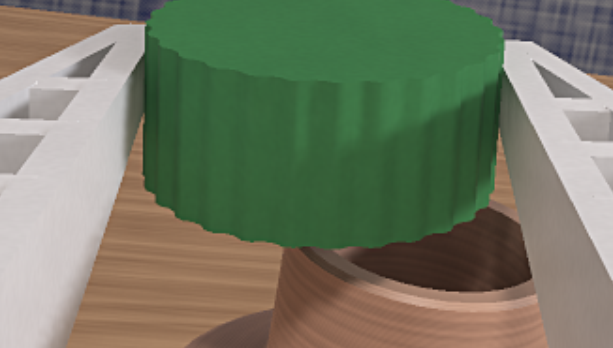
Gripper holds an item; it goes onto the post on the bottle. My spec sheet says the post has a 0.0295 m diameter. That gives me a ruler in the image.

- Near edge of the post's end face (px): (423,297)
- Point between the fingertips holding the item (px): (325,50)
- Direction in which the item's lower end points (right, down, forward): [-0.06, 0.98, 0.21]
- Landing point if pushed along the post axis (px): (312,218)
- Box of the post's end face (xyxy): [294, 178, 562, 303]
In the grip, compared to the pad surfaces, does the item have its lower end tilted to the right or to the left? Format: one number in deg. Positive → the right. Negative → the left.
0.0
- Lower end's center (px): (319,174)
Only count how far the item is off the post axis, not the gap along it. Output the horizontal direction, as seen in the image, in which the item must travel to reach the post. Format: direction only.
right
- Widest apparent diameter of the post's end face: 273 px
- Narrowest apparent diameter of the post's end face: 114 px
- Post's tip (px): (429,235)
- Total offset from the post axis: 12 mm
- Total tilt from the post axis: 6.6 degrees
